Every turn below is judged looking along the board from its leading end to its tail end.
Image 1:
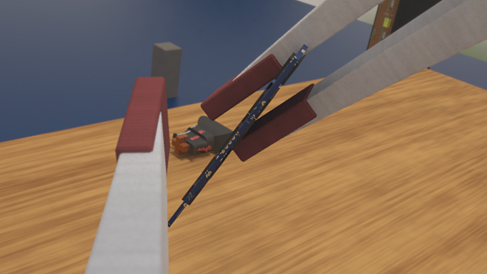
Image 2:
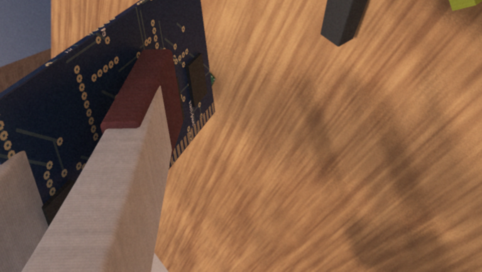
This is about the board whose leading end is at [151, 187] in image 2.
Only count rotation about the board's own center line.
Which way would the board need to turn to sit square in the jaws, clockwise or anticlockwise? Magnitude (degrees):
Clockwise, 17.4°

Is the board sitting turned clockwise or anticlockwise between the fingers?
Anticlockwise

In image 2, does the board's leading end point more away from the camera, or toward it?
Away
